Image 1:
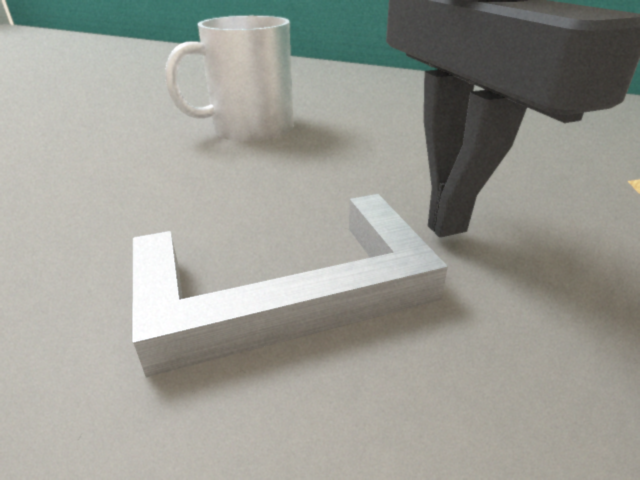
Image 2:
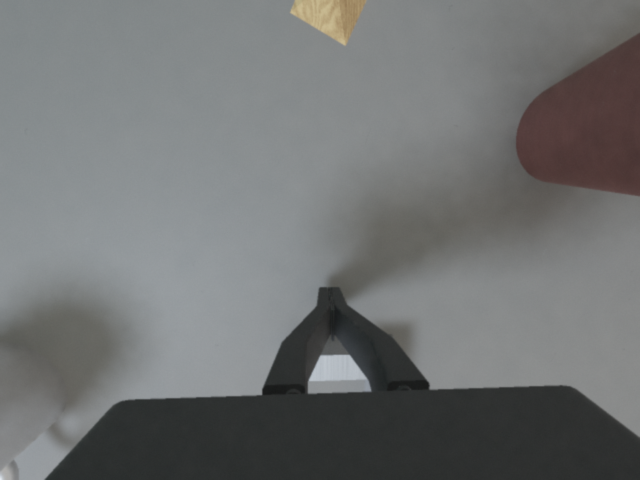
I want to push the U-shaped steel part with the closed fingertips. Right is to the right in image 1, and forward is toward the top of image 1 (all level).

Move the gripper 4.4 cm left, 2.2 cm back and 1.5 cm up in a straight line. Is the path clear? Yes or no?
No
